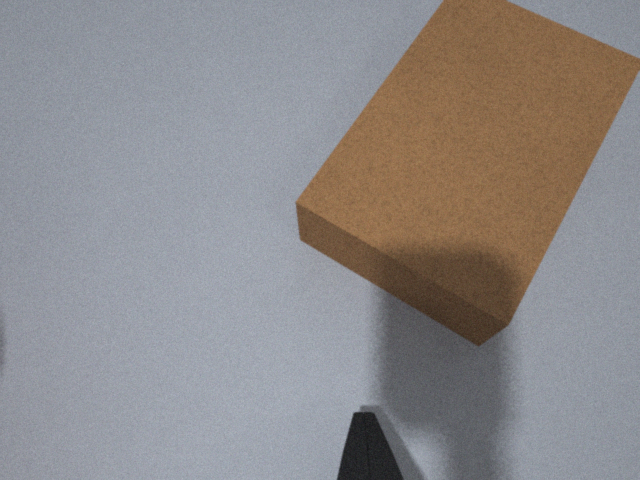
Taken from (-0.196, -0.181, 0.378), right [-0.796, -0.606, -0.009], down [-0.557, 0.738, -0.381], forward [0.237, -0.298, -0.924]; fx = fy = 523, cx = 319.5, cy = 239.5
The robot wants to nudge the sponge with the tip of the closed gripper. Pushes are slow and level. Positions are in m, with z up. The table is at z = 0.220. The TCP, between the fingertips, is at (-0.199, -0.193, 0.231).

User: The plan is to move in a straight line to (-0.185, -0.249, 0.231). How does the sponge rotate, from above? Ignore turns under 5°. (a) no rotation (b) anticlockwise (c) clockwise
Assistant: a

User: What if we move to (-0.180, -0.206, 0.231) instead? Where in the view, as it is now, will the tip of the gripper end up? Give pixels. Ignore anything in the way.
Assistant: (332, 340)

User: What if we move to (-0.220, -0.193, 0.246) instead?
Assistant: (441, 478)

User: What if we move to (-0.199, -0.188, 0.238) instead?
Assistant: (352, 439)

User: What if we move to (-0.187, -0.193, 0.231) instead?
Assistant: (326, 396)
